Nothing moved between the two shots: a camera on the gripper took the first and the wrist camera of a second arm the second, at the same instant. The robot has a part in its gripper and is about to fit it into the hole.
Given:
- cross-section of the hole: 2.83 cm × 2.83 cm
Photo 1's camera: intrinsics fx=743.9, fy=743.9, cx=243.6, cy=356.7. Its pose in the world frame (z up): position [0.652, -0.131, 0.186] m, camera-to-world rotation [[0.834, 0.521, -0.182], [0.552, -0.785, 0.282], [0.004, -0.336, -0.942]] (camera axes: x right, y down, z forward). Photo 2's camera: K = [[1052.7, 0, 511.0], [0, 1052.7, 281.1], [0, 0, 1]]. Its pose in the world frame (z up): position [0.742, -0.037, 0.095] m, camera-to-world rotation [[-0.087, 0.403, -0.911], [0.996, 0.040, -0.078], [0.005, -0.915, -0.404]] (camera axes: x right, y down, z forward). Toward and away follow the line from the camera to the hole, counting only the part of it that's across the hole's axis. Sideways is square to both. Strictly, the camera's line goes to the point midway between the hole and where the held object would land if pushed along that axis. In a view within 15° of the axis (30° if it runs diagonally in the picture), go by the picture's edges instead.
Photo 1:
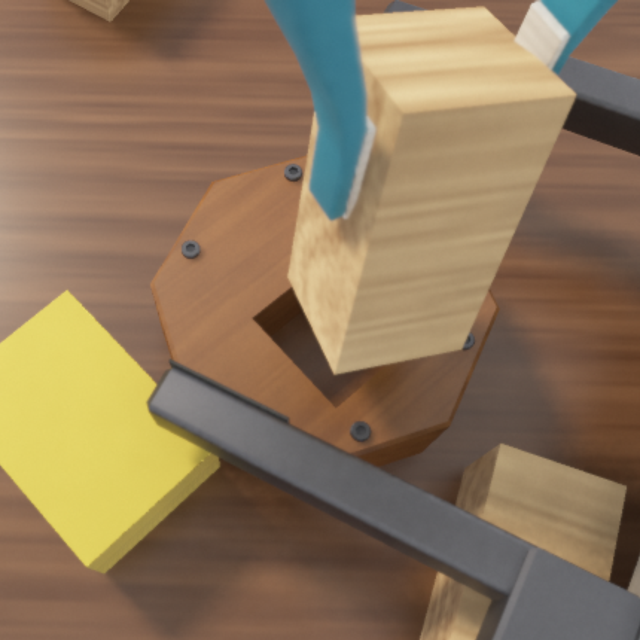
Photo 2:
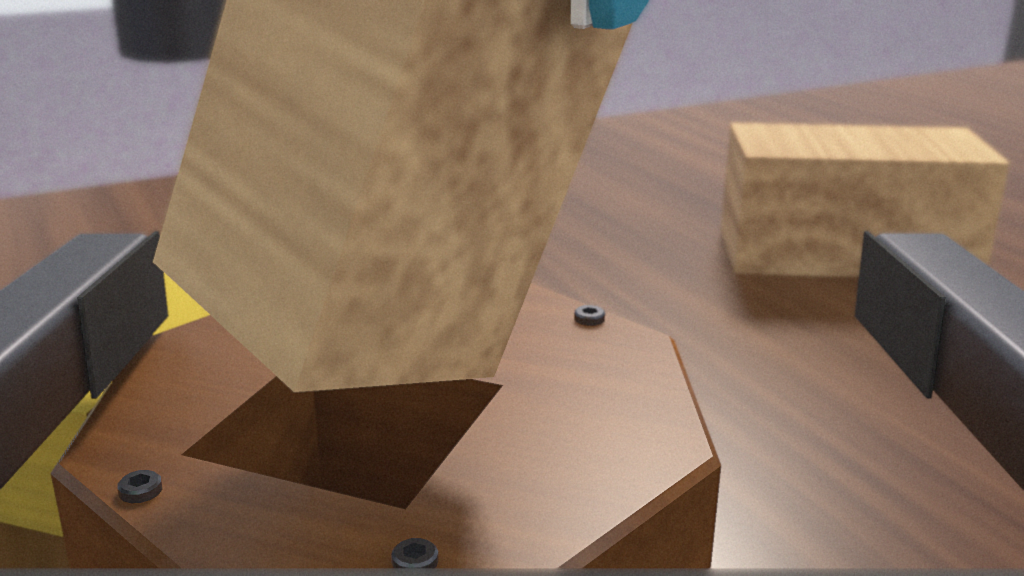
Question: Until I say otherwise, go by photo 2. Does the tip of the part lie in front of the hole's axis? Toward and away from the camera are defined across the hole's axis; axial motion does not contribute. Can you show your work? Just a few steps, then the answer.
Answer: Photo 2: lower end at (326, 320), hole at (351, 417)
Photo 1: lower end at (371, 311), hole at (339, 324)
Let g be the gap along the axis, d the offset away from photo 2's camera, and s the offset to the right in photo 2
s ≈ -2.0 mm
In photo 2 it looks 10.7 mm out along the axis: 0.86 g + 0.51 d = 10.7
In photo 1 it looks 5.6 mm across the axis (right is positive): -1.0 d - 0.02 s = 5.6
Solving: g = 15.7 mm, d = -5.6 mm
=> yes
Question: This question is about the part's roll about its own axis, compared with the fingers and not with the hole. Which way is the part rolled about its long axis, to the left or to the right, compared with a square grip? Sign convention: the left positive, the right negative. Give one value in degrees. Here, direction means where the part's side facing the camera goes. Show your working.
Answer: Across its lower end, its midline runs from (217, 322) to (417, 319)
Square in the fingers, that would run from (233, 334) to (402, 309)
So it's rolled about 11° to the left
=> 11
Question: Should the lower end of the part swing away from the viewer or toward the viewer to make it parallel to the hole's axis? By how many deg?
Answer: away, 3°
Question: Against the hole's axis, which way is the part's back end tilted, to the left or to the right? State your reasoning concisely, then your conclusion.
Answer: Lower end at (326, 320)
30 mm back along its center line: (415, 58)
If it were straight, that would be at (306, 44)
The difference has a component of 108.3 px to the right
At about 10.13 px/mm, that's 108.3 / 10.13 = 10.7 mm
Its back end leans asin(10.7 / 30) = 21° that way, so its lower end points to the left
=> right
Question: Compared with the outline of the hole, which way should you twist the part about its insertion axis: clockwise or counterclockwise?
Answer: Twist it counterclockwise.
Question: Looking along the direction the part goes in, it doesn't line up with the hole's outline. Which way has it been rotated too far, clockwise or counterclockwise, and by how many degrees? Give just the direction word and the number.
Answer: clockwise 25
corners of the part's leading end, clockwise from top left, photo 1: (287, 276), (403, 258), (461, 349), (334, 374)
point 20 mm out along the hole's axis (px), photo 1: (351, 287)
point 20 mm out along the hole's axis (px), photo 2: (341, 265)
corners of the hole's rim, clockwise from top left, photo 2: (180, 455), (310, 347), (503, 385), (405, 509)
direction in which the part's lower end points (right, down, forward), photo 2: [-0.35, 0.90, 0.28]
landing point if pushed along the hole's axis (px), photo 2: (335, 444)
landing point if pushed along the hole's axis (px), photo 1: (360, 339)
